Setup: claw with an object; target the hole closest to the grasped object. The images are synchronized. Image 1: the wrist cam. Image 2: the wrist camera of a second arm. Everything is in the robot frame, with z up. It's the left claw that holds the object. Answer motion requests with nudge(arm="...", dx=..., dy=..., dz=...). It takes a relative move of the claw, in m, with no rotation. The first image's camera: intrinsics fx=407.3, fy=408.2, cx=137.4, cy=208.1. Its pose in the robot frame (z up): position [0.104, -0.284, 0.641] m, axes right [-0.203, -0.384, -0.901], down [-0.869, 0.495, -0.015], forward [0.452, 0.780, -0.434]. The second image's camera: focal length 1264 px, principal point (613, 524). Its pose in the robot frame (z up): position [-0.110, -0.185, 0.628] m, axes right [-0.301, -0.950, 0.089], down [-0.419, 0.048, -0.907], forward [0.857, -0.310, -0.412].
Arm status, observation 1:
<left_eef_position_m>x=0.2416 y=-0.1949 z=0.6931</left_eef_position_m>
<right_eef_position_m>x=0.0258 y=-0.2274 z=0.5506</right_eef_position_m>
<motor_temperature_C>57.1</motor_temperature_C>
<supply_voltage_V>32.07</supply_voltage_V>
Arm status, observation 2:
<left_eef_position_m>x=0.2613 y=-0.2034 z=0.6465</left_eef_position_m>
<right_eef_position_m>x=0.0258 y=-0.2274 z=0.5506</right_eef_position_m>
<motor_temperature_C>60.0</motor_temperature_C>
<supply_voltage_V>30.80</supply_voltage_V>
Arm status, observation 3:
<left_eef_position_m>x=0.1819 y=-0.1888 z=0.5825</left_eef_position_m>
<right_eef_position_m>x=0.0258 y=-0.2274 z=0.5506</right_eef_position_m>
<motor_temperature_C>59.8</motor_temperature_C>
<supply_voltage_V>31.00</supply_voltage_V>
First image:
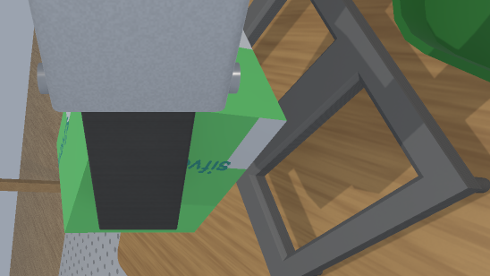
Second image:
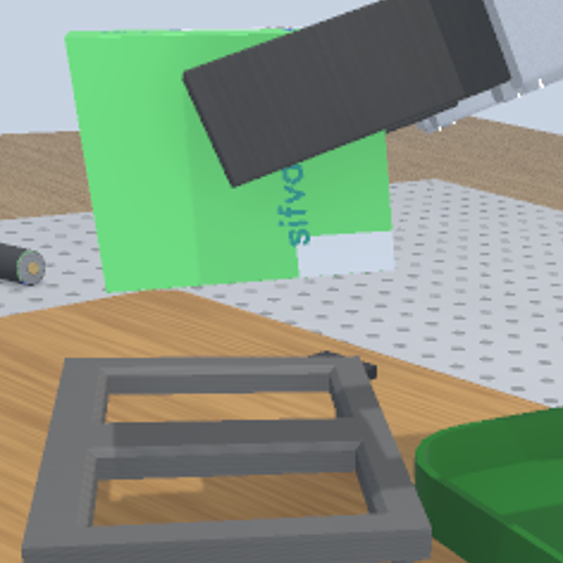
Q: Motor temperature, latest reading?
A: 59.8 C
